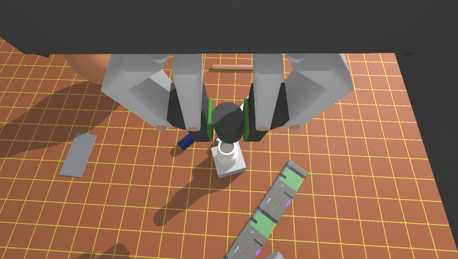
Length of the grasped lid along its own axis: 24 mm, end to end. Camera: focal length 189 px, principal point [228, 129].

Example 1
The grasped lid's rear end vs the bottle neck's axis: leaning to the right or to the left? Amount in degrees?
Left, 3°
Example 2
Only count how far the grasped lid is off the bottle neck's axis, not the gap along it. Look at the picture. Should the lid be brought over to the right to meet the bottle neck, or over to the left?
left
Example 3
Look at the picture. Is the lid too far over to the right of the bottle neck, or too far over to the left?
right
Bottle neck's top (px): [226, 146]
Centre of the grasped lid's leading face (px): [229, 130]
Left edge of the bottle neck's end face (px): [217, 147]
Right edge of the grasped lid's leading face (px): [243, 129]
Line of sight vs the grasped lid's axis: 19°
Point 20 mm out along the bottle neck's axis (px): [225, 139]
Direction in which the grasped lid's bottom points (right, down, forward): [0.07, 0.33, 0.94]
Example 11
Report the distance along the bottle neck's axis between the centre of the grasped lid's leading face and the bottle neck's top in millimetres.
Unclear from this far: probably 30 to 48 mm. A closer look would settle it.
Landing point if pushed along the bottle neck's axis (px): [230, 144]
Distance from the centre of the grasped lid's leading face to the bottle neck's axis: 3.5 mm
